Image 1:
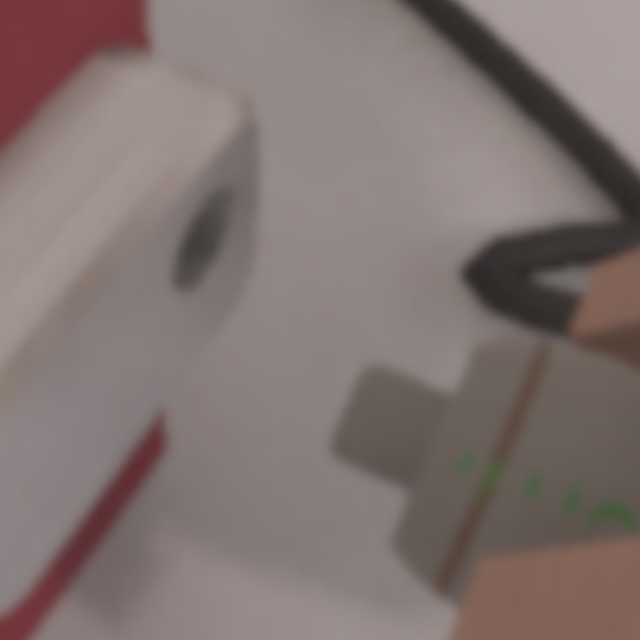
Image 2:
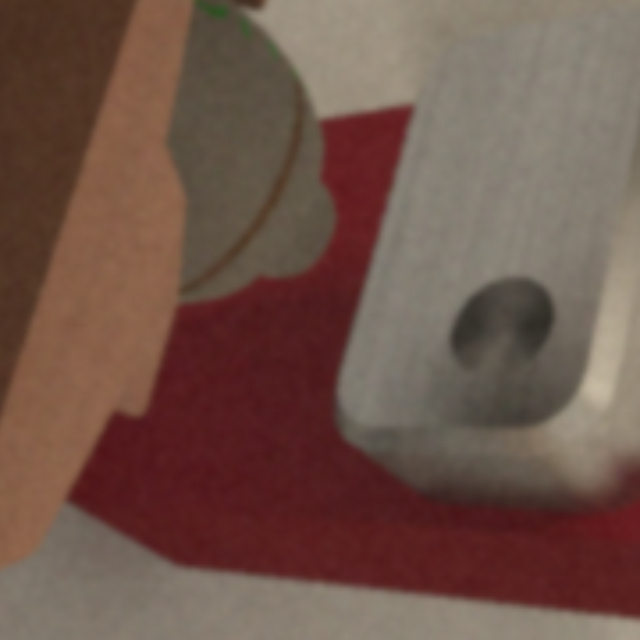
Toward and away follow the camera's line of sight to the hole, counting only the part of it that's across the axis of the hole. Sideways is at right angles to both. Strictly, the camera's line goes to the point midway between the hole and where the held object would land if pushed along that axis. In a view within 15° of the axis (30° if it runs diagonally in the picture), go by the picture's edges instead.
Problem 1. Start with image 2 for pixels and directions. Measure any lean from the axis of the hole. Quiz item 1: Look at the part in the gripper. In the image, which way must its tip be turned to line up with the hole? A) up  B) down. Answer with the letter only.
B
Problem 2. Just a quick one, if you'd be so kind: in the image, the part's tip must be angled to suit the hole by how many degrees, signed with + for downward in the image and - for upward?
+7°
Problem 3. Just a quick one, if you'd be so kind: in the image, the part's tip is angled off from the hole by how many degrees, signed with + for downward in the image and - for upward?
-7°
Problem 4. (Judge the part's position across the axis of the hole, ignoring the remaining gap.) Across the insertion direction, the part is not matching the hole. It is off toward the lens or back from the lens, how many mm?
Back from the lens, 10.1 mm.
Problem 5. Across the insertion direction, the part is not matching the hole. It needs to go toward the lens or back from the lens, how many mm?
Toward the lens, 10.1 mm.
